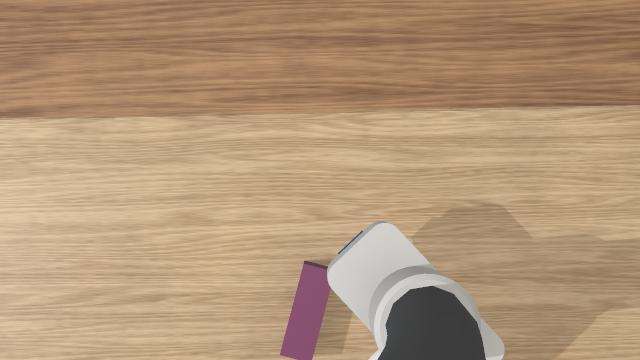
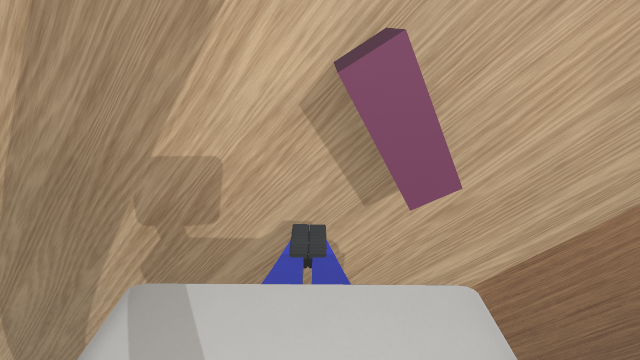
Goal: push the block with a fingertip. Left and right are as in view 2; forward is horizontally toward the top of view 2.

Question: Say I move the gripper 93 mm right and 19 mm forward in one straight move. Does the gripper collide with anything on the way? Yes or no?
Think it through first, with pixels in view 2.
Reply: Path of the gripper's tip: [309, 228] to [493, 200]
Height above the table: 14 mm to 14 mm
Nothing is in the way.
Answer: No

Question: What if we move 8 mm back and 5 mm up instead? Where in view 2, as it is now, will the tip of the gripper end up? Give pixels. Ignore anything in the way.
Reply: [309, 246]

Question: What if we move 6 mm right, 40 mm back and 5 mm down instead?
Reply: [319, 268]

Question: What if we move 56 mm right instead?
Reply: [411, 228]

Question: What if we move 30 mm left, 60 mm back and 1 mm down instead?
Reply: [266, 293]

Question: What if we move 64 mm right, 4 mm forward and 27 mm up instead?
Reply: [451, 263]

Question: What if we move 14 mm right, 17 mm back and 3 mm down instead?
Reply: [333, 246]

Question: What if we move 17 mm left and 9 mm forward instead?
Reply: [276, 216]
